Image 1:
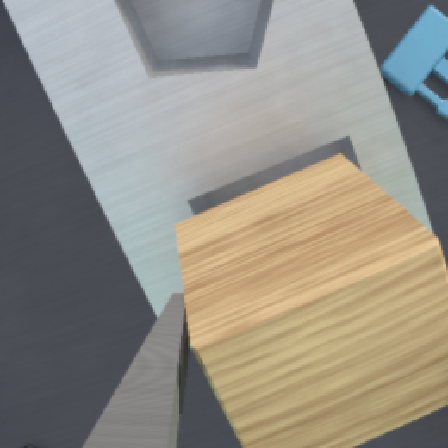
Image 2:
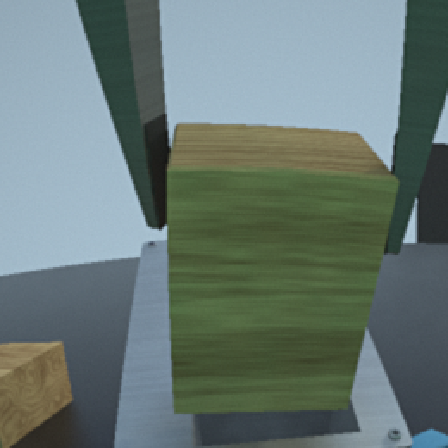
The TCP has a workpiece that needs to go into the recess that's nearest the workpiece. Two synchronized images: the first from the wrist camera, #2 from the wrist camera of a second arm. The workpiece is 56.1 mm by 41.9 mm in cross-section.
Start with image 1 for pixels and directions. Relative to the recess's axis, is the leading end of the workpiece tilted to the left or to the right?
left
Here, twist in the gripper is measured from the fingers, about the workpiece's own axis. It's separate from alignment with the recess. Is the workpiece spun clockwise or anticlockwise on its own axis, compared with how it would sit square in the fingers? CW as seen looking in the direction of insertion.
anticlockwise
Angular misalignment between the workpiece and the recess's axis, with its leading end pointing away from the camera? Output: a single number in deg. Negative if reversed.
0
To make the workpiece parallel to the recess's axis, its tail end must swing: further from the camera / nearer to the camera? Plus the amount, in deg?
0°
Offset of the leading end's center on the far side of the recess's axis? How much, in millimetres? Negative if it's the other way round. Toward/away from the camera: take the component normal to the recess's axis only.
0.8
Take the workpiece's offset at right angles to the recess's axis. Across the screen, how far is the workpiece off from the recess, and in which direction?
5.0 mm to the left
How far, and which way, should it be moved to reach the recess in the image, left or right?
5.0 mm right
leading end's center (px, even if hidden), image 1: (281, 245)
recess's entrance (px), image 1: (291, 225)
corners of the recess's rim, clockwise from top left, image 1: (187, 200), (348, 135), (388, 248), (236, 308)
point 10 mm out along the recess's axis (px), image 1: (294, 235)
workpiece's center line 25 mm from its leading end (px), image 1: (297, 275)
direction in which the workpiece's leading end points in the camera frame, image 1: [-0.08, -0.32, 0.94]
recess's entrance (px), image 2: (270, 396)
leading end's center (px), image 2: (256, 371)
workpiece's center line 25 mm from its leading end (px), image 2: (261, 311)
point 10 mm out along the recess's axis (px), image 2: (270, 375)
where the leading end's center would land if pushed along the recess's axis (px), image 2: (256, 398)
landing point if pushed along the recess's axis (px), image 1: (277, 231)
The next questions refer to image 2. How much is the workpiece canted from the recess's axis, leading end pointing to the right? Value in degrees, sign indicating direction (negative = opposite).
-5
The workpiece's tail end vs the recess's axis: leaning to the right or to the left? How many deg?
5° right
